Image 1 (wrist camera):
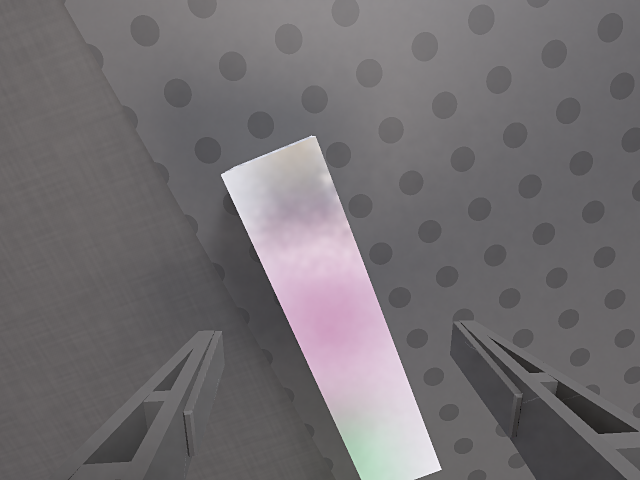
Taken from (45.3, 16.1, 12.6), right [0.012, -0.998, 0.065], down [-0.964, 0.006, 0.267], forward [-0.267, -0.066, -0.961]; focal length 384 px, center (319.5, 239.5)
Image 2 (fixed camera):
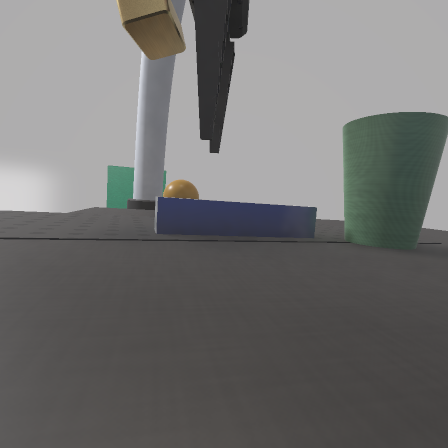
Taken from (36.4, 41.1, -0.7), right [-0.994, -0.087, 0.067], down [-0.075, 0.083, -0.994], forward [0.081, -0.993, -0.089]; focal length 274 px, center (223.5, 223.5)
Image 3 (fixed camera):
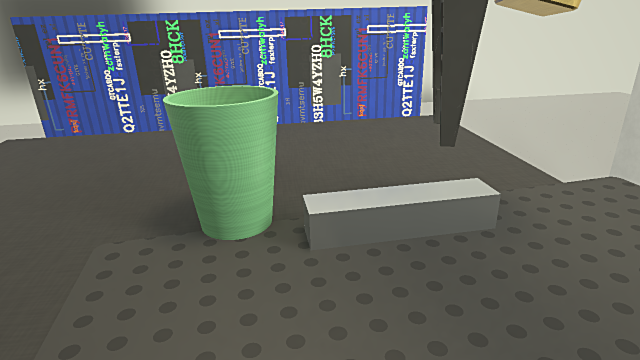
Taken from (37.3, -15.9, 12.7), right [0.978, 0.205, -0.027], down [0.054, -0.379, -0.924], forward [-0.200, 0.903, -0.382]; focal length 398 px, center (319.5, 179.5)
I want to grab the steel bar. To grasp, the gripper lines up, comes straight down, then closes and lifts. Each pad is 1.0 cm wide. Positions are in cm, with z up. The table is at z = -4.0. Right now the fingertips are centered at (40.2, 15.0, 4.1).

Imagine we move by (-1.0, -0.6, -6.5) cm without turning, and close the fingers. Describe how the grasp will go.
It swings in the fingers, since they grip too far from its center of mass.

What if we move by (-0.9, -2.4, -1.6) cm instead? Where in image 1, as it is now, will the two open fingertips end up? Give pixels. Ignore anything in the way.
(316, 344) and (503, 336)

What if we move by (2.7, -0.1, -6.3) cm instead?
(252, 196) and (398, 193)
